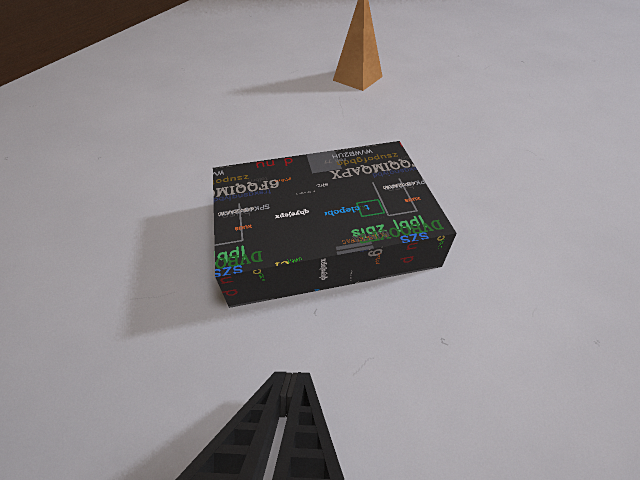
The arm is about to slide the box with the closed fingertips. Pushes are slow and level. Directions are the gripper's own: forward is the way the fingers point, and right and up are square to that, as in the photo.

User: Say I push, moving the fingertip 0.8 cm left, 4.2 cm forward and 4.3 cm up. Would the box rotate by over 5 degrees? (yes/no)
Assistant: yes

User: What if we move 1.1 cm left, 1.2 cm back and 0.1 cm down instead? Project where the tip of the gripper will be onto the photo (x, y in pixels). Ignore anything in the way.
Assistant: [254, 401]

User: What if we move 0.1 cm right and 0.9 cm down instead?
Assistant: [294, 406]
